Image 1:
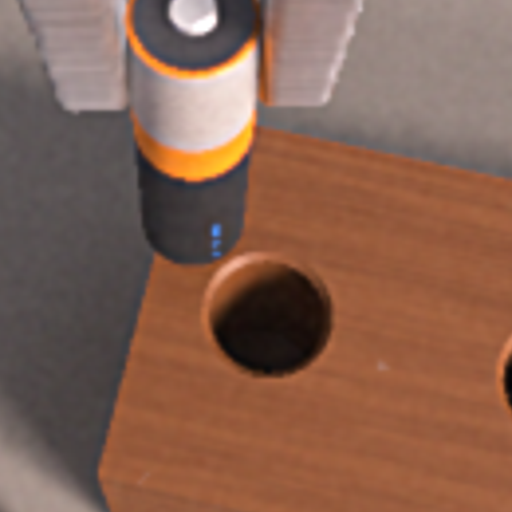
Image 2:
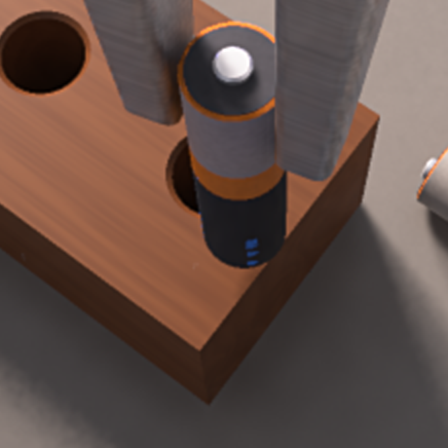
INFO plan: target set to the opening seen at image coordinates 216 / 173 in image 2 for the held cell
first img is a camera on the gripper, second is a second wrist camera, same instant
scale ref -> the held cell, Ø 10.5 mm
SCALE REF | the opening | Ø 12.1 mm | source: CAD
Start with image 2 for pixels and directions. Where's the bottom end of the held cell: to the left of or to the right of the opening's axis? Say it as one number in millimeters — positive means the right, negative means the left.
+3.2
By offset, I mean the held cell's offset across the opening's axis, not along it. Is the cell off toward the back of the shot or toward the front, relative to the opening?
Toward the front
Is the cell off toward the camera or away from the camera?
toward the camera
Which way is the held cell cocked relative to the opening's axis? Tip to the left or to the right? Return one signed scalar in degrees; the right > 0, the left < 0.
+1
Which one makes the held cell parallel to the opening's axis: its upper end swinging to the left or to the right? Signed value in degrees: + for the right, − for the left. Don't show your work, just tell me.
+1
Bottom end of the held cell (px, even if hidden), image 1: (193, 218)
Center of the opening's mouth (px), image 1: (267, 313)
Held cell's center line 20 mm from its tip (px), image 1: (193, 140)
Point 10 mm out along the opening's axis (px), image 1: (270, 283)
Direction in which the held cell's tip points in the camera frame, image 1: [0.01, 0.43, 0.90]
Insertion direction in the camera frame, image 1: [0.03, 0.43, 0.90]
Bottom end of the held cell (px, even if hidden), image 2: (244, 229)
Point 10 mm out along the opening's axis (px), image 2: (214, 143)
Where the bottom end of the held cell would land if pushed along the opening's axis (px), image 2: (245, 246)
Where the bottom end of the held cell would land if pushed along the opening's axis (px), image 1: (193, 240)
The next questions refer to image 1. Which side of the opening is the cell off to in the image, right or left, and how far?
Left, 7.9 mm
